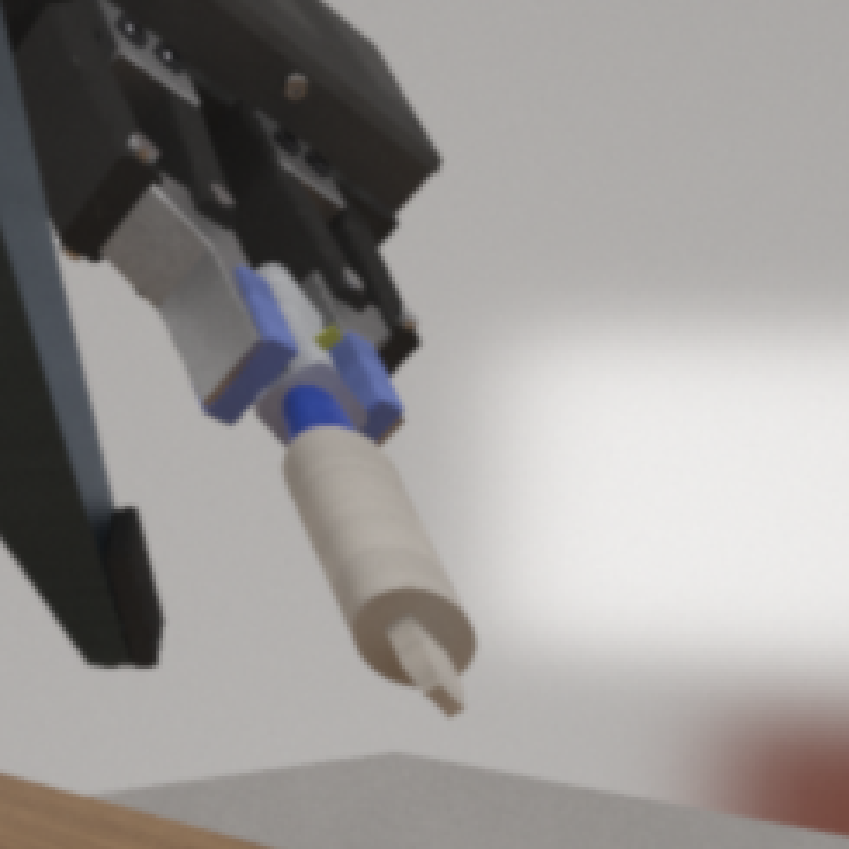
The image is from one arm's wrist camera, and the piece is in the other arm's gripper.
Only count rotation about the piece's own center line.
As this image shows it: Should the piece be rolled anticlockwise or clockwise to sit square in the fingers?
Anticlockwise

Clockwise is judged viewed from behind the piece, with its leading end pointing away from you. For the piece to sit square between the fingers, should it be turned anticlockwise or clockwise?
Clockwise

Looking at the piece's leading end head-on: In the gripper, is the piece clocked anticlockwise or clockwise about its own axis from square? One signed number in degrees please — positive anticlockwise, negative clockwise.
-18

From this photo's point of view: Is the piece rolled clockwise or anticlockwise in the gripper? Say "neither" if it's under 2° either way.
Clockwise
